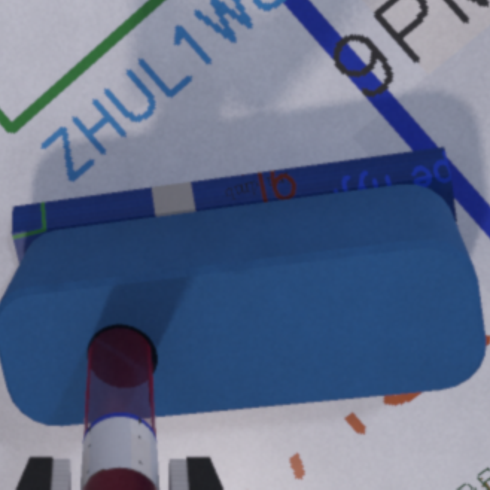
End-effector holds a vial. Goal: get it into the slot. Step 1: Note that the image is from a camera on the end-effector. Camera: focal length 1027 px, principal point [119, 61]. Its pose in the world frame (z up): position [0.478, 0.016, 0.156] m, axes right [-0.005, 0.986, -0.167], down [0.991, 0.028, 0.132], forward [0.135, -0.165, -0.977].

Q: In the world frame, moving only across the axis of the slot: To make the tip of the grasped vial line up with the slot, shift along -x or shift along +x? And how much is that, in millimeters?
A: 0.9 mm +x
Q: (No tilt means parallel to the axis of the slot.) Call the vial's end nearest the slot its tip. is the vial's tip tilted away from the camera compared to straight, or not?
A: yes
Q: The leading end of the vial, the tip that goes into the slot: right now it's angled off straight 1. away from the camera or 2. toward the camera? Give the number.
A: 1
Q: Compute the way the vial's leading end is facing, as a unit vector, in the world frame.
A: [-0.12, -0.17, -0.98]
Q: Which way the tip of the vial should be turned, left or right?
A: It should be turned to the right.
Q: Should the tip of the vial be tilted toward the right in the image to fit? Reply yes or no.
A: yes
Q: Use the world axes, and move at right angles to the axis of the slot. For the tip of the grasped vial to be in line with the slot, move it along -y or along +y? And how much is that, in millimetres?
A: 0.3 mm +y
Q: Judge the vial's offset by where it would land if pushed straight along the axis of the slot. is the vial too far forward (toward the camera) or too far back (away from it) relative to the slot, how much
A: too far forward, 0.9 mm
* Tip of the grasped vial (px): [119, 354]
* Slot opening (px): [122, 356]
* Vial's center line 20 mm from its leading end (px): [119, 422]
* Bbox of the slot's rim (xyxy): [86, 324, 157, 388]
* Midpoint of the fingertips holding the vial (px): [119, 481]
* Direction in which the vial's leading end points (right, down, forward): [0.00, -0.26, 0.97]
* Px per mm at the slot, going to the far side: 5.0
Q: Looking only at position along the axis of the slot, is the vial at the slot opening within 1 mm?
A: Yes
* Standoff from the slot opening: 0.9 mm
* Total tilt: 8°
